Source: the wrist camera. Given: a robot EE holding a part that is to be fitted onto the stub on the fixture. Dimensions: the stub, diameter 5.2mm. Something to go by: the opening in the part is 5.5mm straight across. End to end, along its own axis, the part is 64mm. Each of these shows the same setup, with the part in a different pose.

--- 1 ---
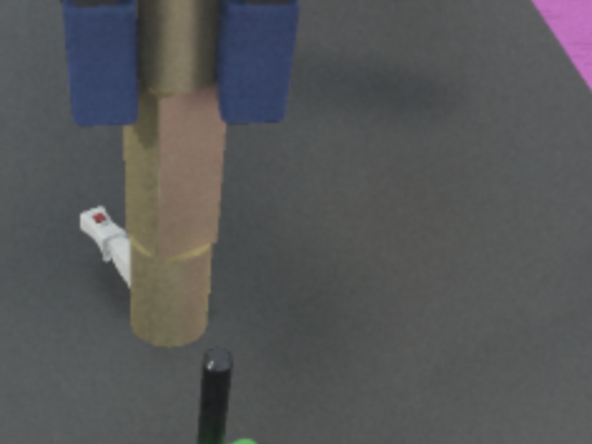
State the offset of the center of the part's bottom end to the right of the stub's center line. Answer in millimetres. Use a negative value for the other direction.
-8.7

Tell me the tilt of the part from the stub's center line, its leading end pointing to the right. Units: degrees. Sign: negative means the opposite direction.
0

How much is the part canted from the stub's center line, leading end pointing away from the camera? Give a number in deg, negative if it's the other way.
-6

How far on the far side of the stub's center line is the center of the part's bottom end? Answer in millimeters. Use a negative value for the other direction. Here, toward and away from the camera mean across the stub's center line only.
+3.9
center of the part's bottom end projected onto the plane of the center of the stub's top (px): (168, 336)

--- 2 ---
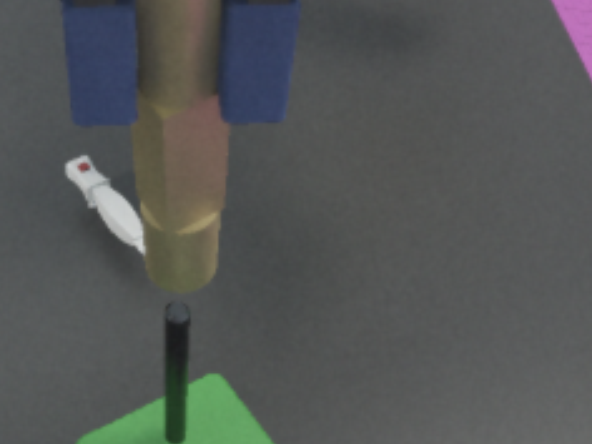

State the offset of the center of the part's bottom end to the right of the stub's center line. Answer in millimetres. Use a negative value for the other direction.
+0.6

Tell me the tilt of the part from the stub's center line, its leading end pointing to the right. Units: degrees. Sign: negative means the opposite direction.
+1

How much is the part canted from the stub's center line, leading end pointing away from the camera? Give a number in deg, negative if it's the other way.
+8

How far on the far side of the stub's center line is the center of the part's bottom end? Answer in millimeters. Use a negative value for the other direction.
-1.0
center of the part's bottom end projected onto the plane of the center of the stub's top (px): (180, 313)

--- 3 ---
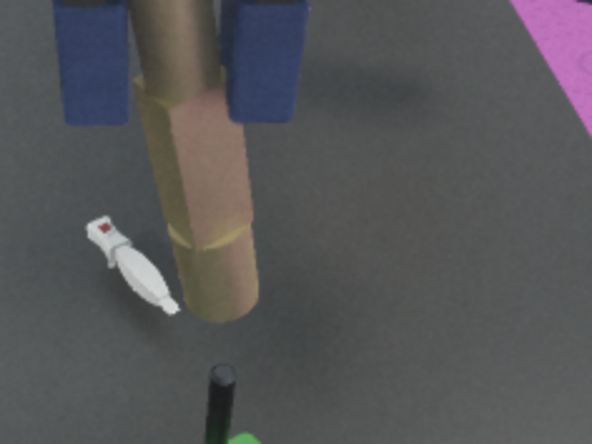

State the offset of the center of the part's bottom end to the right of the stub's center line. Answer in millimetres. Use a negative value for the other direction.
-1.6

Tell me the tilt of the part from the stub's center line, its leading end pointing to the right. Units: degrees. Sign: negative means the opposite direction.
+10

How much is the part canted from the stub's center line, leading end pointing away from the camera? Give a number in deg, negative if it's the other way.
+2

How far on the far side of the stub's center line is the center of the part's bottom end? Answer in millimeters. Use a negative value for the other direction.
+0.1
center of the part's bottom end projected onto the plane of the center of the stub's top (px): (215, 370)

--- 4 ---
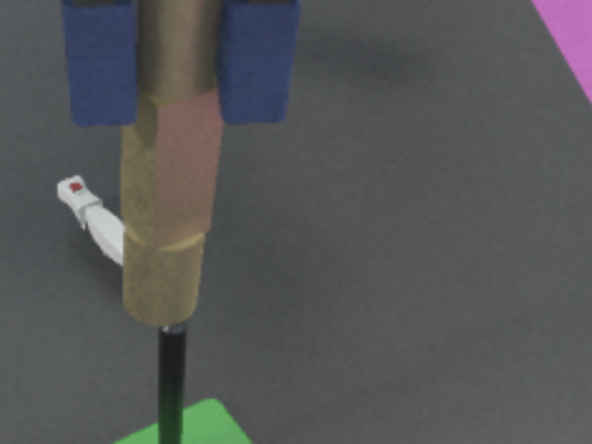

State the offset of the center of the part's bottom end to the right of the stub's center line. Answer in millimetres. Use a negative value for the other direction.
-2.4

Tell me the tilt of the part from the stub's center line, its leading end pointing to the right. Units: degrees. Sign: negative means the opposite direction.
-2

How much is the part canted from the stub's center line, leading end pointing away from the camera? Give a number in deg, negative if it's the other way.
0

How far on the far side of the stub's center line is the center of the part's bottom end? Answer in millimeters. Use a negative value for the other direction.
-0.8
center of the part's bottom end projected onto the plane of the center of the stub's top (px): (159, 322)

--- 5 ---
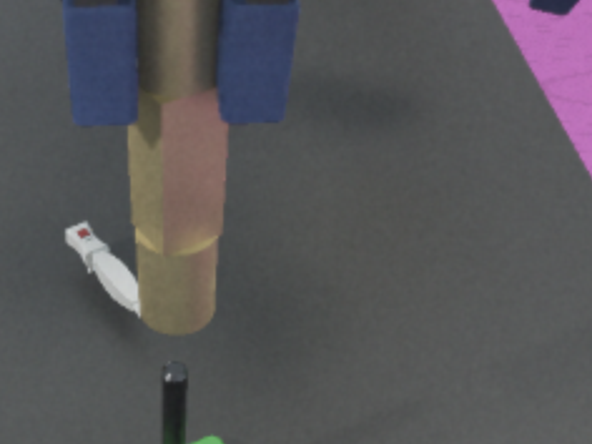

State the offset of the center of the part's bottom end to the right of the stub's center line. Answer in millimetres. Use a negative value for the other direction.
+0.1

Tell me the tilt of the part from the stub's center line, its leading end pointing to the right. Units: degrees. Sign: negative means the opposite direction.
+1

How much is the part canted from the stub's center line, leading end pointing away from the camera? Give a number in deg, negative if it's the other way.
-2

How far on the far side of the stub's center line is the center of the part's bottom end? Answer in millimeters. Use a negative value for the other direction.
-4.6
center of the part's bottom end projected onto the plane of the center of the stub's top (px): (175, 387)

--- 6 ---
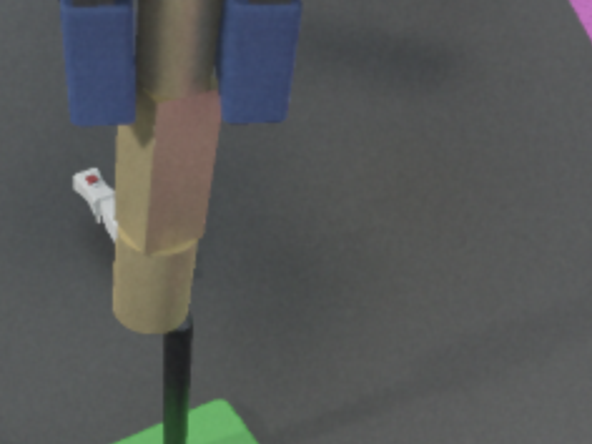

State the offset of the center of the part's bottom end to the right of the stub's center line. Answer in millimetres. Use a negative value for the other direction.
-5.0

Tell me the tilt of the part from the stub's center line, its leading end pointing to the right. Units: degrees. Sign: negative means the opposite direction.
-4

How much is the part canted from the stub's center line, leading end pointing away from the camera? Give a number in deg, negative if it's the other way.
-3

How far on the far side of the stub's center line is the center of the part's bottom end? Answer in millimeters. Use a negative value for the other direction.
-0.2
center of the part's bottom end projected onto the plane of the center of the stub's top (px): (150, 316)

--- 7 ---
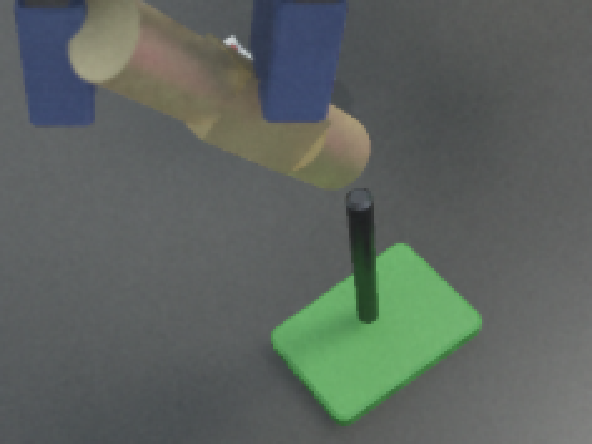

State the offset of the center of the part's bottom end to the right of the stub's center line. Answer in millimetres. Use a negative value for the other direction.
-3.4

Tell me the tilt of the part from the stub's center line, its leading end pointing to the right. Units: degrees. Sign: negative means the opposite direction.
+21

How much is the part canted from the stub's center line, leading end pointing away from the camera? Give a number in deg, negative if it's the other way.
+22

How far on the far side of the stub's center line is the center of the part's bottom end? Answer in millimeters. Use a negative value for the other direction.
-0.9
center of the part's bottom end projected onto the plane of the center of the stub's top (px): (341, 202)

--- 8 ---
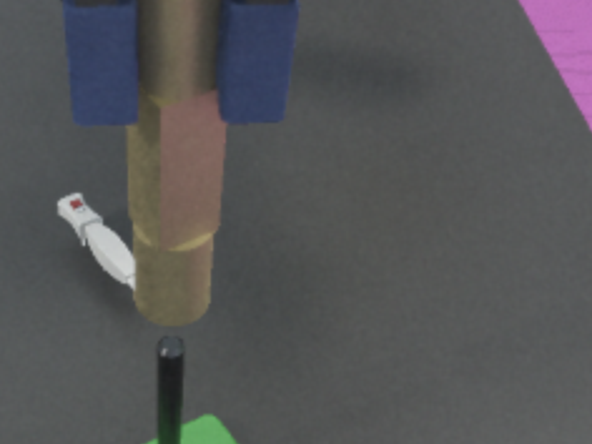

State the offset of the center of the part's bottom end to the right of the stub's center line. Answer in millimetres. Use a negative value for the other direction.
0.0

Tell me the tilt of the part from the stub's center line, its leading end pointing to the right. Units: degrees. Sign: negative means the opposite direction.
0

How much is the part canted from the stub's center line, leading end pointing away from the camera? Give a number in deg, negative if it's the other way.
0

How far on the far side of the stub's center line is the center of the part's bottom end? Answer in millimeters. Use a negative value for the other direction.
0.0
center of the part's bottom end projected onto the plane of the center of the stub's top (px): (171, 343)
